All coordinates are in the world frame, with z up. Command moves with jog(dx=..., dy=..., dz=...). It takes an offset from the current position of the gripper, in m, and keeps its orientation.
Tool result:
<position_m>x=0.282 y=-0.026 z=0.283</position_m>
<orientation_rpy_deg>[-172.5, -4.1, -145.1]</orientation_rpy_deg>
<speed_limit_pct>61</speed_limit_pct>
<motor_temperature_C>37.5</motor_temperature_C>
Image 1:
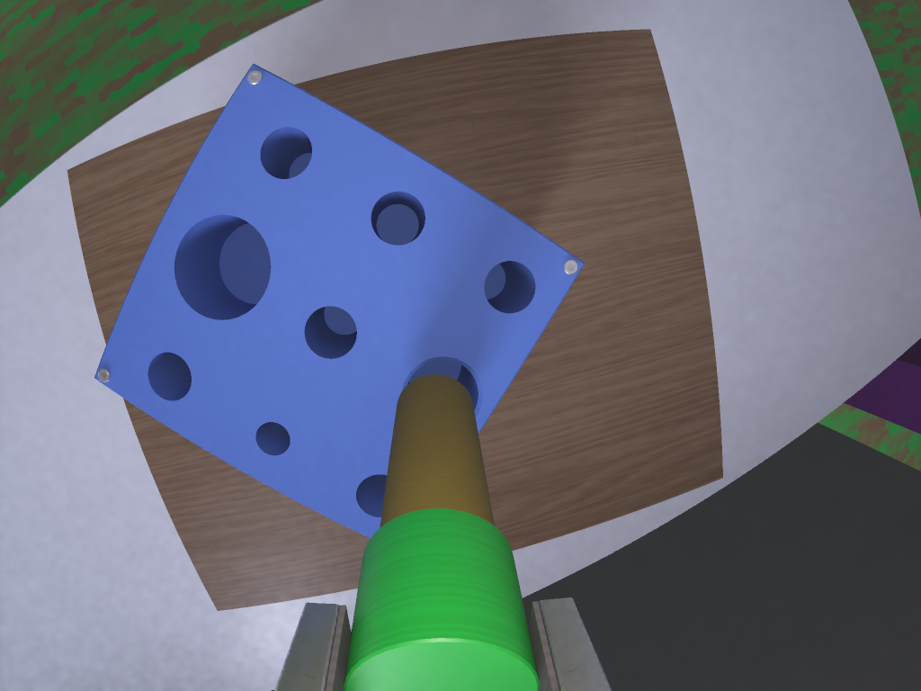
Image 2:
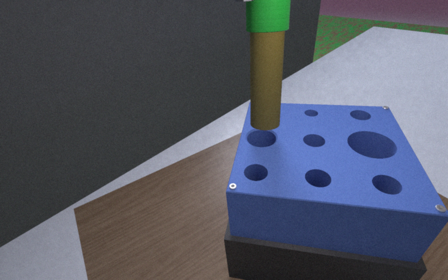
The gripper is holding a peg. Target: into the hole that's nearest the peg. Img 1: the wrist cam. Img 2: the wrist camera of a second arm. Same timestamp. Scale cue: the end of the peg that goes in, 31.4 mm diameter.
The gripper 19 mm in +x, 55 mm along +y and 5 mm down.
jog(dx=0.019, dy=0.055, dz=-0.005)
